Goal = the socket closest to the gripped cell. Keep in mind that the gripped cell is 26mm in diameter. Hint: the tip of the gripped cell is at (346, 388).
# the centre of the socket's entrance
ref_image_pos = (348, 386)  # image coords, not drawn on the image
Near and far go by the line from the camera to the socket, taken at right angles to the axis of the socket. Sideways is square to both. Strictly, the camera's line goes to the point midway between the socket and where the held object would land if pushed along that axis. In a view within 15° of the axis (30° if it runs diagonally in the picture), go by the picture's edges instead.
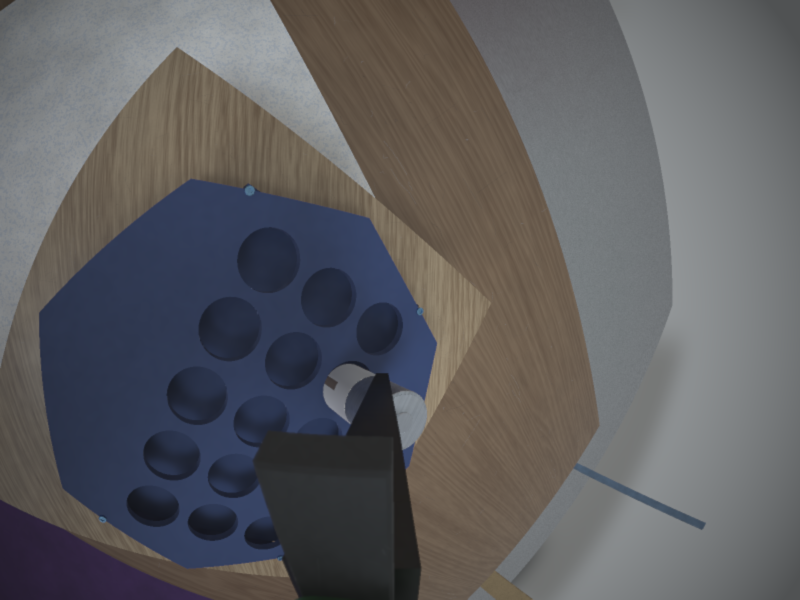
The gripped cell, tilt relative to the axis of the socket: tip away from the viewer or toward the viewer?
Away
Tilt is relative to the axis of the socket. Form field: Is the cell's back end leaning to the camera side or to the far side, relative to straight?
The back end leans 5° to the camera side.
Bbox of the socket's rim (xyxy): [323, 360, 372, 411]
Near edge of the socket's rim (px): (330, 371)
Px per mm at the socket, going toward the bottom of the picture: 1.9
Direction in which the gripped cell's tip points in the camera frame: [-0.55, -0.08, 0.83]
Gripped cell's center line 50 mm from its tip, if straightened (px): (402, 434)
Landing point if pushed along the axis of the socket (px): (345, 387)
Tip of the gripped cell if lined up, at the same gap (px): (350, 387)
